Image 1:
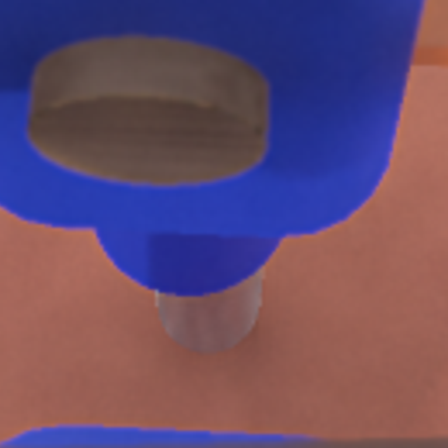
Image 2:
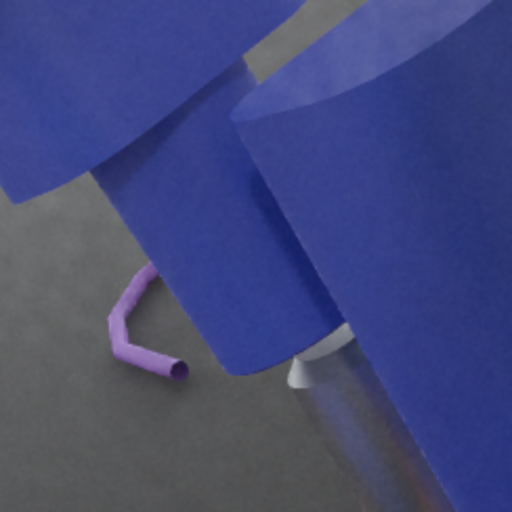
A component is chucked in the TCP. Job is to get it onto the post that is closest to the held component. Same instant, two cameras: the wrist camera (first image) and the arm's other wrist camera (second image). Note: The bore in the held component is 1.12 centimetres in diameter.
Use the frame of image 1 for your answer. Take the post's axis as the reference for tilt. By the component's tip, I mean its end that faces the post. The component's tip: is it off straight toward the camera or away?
Toward, by 4°.
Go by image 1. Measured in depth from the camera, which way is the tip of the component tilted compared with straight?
Toward the camera
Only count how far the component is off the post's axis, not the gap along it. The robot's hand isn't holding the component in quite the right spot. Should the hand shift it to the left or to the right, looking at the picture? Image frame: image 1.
It should shift it to the right.
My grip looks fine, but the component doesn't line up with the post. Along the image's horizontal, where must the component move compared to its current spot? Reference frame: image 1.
To the right of it.
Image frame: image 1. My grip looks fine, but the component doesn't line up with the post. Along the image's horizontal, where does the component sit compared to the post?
To the left of it.
